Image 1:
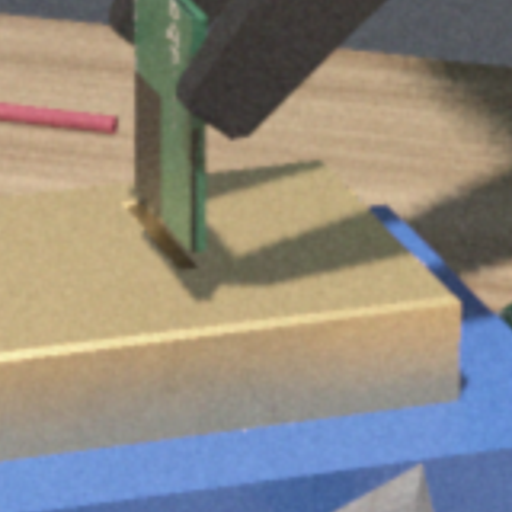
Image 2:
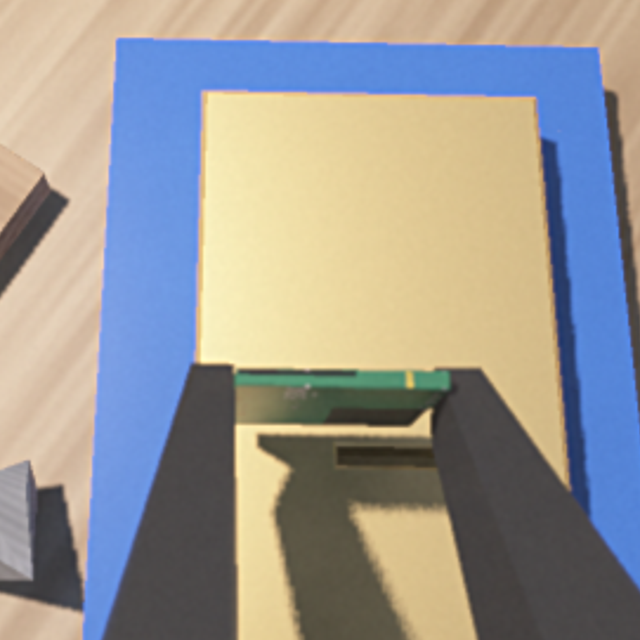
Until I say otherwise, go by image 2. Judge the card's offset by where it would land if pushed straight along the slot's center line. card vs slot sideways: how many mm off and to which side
15.2 mm, left
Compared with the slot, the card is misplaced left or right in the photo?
Left
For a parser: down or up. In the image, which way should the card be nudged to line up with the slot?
down
